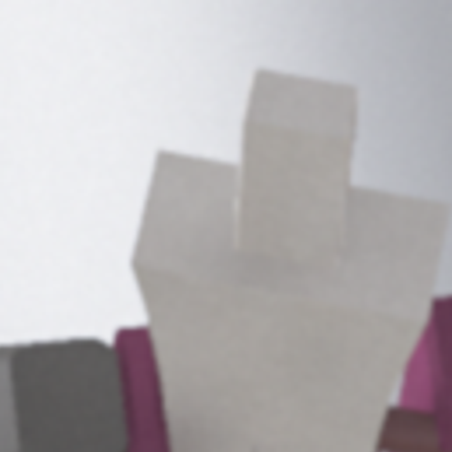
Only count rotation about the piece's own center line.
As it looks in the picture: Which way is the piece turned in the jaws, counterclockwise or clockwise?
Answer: clockwise
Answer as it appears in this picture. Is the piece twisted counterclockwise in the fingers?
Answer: no
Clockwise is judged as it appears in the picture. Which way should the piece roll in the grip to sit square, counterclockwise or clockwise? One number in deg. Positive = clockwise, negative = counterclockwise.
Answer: -19
